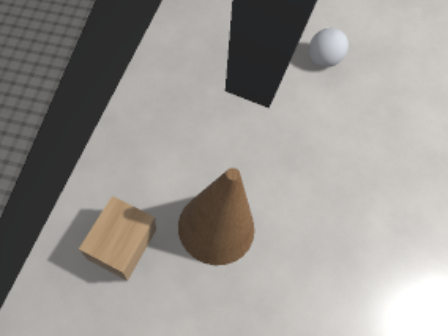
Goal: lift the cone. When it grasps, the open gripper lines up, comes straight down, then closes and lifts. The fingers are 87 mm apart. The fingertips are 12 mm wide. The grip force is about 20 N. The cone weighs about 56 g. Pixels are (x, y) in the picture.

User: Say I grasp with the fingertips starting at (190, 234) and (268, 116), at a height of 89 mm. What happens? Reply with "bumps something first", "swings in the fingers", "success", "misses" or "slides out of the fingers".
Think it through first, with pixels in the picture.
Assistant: Way in: clear.
The fingers overlap it by 4 mm from their tips.
Width at the pads: 9 mm
Once gripped, the pads press on it about 15° from head-on.
Weight: about 56 g
Center of mass: (219, 215), 1 mm horizontally from the middle of where it's gripped
The pads can hold that.
Answer: success
